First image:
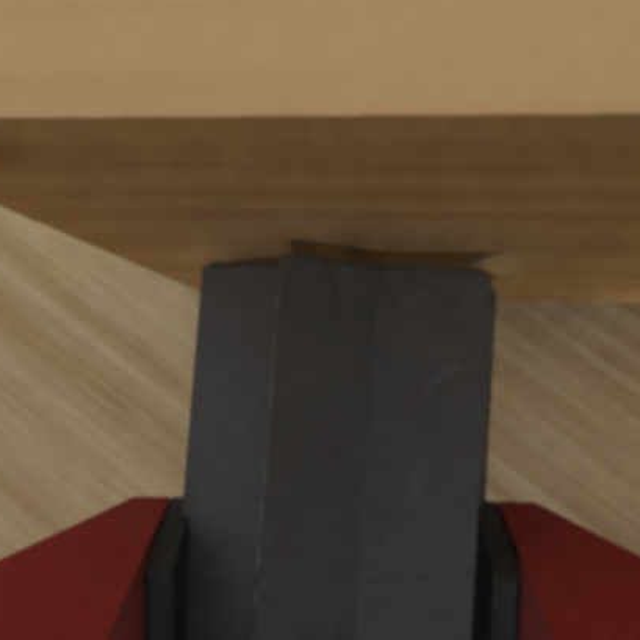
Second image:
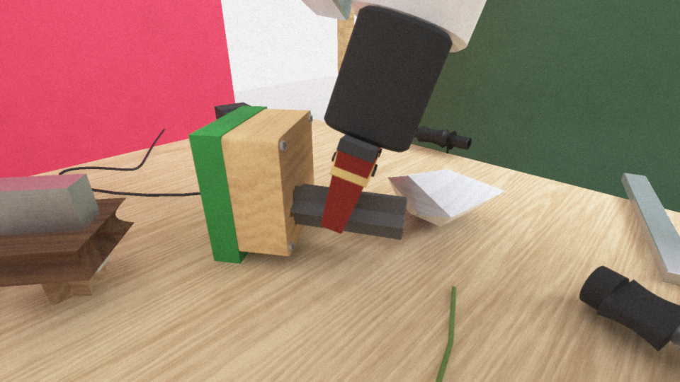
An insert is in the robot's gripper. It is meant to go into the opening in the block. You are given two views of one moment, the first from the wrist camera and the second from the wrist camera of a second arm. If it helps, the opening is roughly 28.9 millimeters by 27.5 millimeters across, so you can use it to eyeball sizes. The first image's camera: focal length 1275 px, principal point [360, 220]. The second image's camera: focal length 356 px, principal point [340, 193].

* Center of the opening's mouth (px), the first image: [375, 264]
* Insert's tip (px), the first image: [361, 270]
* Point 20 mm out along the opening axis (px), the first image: [367, 486]
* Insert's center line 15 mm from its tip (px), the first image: [350, 439]
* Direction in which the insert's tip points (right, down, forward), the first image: [0.07, -0.99, 0.12]
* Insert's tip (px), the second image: [297, 202]
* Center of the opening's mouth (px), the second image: [296, 205]
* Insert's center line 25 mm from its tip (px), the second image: [333, 207]
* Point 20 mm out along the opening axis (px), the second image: [325, 207]
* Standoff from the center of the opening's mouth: 1 mm
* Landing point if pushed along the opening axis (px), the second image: [295, 202]
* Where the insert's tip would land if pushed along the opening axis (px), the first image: [362, 260]

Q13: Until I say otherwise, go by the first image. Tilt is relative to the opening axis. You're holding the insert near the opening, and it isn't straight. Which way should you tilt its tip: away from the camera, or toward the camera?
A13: away

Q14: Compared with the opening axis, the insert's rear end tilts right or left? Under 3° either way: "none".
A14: none

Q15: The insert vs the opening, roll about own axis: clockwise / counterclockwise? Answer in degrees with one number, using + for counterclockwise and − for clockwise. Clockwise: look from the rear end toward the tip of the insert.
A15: -2

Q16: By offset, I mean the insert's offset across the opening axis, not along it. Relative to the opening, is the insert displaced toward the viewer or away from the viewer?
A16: Toward the viewer
